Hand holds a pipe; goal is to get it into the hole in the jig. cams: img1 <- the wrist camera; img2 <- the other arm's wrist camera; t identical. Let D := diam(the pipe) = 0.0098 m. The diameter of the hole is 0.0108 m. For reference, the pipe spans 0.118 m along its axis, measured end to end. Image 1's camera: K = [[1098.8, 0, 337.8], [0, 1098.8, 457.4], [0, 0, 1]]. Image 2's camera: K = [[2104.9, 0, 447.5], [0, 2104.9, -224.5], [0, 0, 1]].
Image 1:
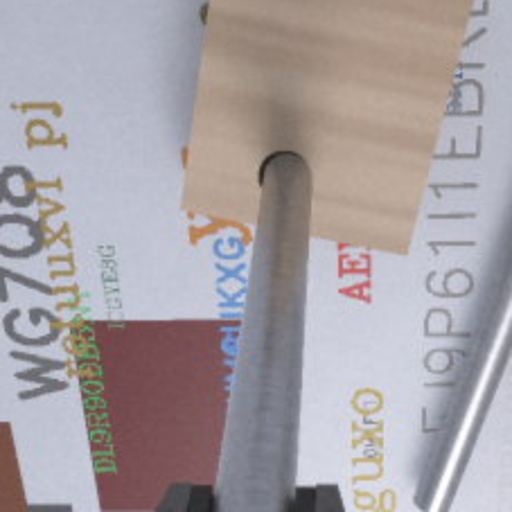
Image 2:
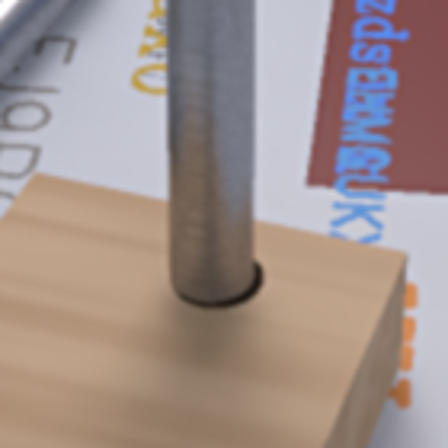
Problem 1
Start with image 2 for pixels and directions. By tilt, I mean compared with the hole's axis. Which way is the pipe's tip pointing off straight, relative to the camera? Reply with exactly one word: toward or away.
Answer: toward
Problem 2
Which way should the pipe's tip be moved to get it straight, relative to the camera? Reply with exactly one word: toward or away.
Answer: away
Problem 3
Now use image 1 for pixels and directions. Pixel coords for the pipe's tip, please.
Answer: (288, 178)
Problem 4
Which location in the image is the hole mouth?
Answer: (284, 177)
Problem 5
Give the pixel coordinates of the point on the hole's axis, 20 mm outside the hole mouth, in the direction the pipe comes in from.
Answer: (279, 212)
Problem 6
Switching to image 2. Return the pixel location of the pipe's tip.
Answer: (211, 274)
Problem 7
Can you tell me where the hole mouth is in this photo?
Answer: (217, 277)
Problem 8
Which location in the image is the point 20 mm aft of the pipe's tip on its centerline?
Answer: (211, 130)
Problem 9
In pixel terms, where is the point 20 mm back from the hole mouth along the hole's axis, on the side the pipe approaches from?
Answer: (218, 137)
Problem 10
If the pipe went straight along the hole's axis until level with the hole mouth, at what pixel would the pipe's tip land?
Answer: (211, 276)
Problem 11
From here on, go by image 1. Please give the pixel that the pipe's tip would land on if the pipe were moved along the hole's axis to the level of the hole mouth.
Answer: (288, 177)
